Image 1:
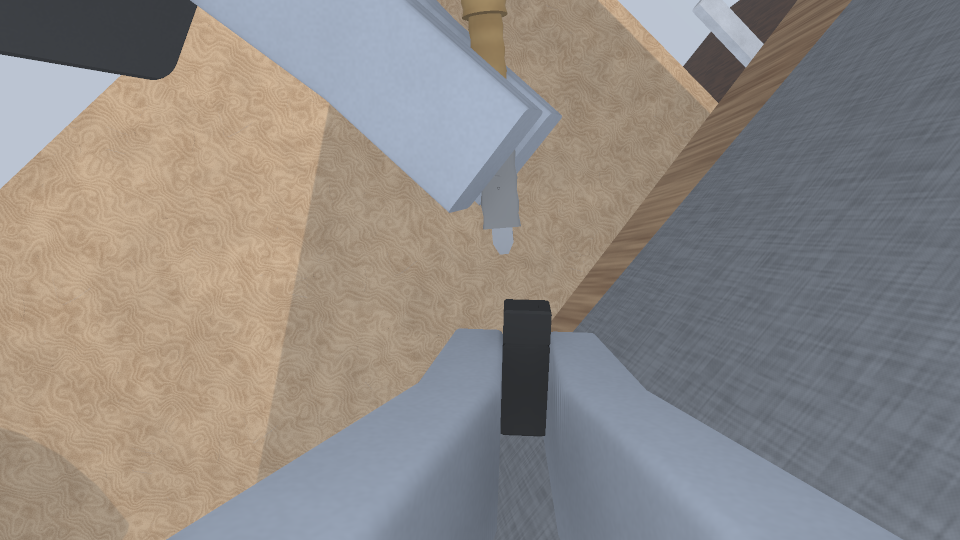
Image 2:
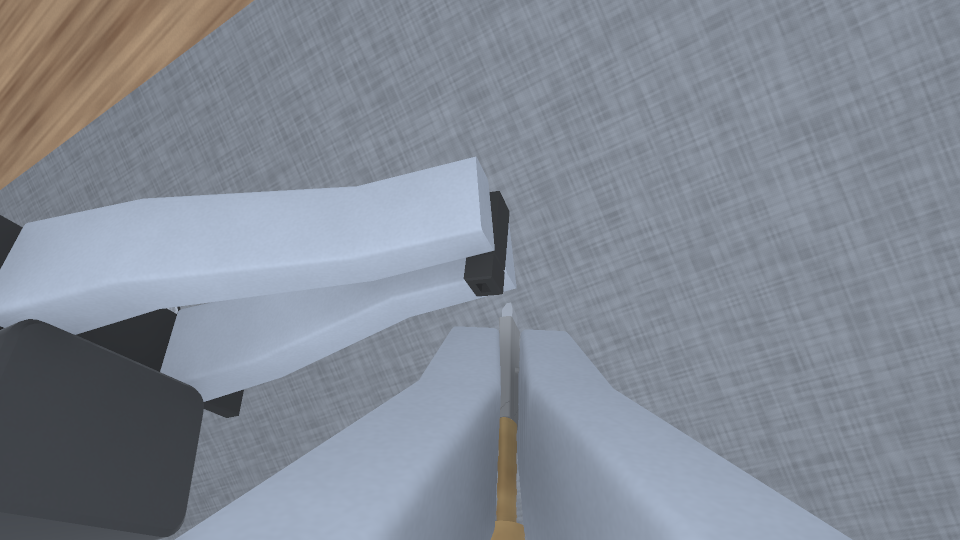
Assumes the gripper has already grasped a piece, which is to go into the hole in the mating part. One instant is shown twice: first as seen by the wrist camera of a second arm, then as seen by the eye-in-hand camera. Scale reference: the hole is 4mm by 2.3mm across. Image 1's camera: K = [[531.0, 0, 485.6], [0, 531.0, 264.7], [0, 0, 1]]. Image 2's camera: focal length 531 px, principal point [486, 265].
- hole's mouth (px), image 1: [527, 305]
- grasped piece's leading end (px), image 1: [504, 253]
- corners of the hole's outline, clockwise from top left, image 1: [515, 302], [538, 303], [539, 307], [515, 306]
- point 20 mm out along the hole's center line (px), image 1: [531, 188]
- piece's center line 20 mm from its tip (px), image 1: [495, 142]
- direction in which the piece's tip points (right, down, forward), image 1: [0.09, 0.98, 0.18]
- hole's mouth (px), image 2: [483, 287]
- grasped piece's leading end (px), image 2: [509, 305]
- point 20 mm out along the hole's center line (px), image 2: [474, 375]
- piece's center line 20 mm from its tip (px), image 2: [508, 398]
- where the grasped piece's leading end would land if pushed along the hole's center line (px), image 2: [512, 274]
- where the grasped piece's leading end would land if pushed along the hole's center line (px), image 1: [503, 290]
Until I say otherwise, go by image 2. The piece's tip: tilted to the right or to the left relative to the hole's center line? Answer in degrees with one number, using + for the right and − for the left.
-2.4
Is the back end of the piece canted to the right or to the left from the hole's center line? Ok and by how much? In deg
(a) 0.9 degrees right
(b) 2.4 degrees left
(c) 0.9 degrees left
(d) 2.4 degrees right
d
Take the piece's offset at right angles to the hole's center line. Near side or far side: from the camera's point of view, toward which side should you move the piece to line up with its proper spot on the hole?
Far side
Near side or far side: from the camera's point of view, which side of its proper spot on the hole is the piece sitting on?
Near side
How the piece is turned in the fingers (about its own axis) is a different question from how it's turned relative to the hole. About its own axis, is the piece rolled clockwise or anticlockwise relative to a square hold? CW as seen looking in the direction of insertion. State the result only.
anticlockwise
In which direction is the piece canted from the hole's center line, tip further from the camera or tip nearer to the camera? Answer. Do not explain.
further
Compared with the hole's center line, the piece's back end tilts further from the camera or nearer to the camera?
nearer
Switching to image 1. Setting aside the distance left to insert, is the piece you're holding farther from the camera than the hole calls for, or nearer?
Farther
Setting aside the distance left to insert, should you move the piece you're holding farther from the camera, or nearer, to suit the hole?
Nearer
